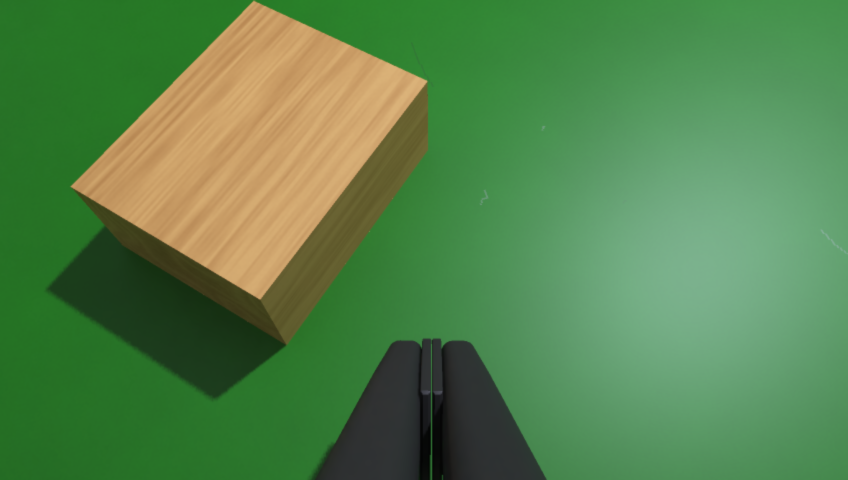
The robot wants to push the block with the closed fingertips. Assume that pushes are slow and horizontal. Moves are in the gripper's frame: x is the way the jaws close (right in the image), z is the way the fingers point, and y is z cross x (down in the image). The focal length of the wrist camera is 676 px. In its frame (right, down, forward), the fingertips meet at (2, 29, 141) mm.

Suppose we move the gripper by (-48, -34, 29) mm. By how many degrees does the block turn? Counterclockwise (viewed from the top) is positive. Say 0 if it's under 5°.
-31

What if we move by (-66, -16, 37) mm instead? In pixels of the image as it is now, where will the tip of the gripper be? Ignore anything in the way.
(174, 257)

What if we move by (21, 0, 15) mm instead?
(524, 350)

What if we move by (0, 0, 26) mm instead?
(431, 332)
